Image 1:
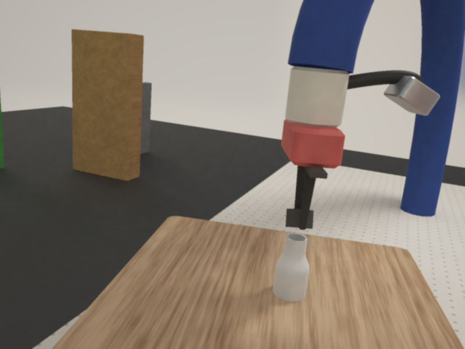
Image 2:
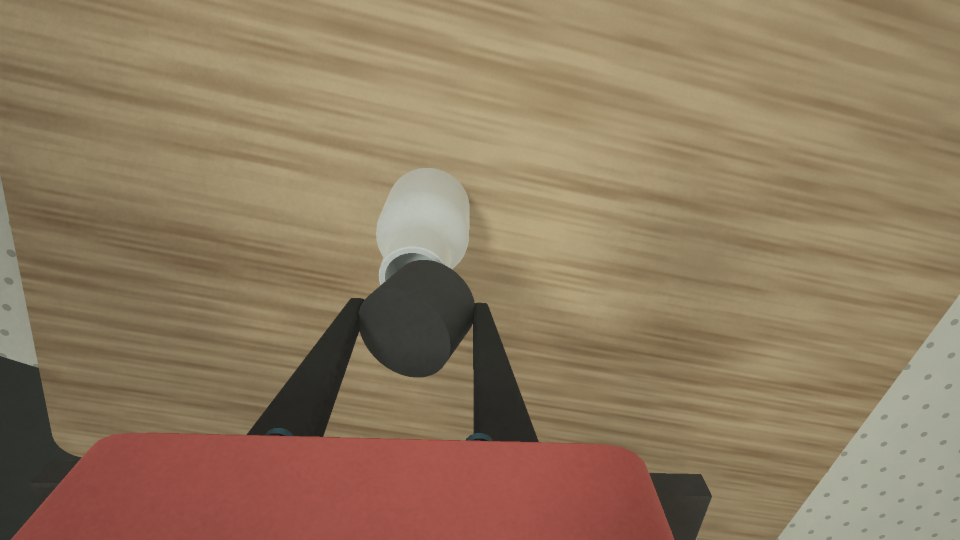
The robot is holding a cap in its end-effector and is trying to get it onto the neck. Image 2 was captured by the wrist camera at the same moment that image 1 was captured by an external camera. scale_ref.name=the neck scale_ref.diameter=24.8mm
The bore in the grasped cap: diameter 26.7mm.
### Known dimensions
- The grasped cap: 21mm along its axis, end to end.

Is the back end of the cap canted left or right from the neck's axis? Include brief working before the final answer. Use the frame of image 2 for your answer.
Leading end at (432, 301)
20 mm back along its center line: (403, 333)
If it were straight, that would be at (428, 337)
The difference has a component of 24.5 px left
At about 3.41 px/mm, that's 24.5 / 3.41 = 7.2 mm
Its back end leans asin(7.2 / 20) = 21° that way, so its leading end points right
=> left

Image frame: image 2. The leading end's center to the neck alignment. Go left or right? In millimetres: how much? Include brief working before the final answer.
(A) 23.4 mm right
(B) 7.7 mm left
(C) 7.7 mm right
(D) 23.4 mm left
Leading end at (432, 301), neck at (413, 278)
Gap along the axis ≈ 14.5 mm
Pushed straight on, it lands at (435, 280)
Its miss has a component of 21.8 px right
Scale that way ≈ 2.84 px/mm
Offset = 21.8 / 2.84 = 7.7 mm
=> B
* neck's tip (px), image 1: (296, 237)
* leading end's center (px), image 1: (298, 227)
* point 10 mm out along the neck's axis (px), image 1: (297, 229)
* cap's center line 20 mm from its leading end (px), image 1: (300, 210)
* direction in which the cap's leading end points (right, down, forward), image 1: [-0.08, 0.99, -0.11]
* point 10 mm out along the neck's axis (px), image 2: (410, 293)
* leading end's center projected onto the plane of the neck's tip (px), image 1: (297, 239)

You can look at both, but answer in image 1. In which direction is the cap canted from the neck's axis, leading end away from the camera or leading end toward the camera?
toward

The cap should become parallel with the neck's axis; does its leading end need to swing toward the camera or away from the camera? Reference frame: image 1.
away

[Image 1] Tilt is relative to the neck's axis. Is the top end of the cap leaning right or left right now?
Left

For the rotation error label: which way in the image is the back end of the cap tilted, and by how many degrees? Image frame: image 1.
Left, 4°
